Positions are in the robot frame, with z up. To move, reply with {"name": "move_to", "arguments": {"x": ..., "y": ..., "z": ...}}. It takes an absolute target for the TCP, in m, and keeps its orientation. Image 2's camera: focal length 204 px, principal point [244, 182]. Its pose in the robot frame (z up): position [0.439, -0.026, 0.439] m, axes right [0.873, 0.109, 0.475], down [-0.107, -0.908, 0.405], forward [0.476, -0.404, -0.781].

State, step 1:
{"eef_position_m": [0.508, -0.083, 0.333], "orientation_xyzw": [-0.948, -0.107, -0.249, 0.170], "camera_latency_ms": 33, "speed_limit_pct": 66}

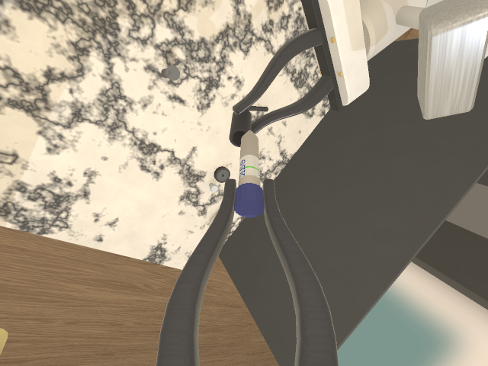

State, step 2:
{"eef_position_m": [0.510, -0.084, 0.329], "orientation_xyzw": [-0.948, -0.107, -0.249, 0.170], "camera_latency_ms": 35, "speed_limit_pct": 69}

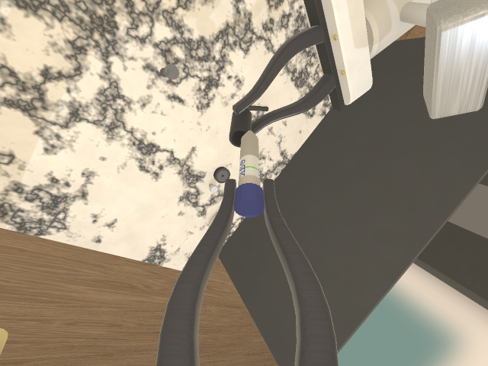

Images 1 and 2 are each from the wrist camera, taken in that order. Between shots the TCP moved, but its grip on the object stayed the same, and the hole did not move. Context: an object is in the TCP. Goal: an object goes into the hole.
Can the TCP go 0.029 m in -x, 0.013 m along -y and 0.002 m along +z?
{"name": "move_to", "arguments": {"x": 0.481, "y": -0.097, "z": 0.331}}
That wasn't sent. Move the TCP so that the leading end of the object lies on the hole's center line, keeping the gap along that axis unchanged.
{"name": "move_to", "arguments": {"x": 0.504, "y": -0.092, "z": 0.322}}
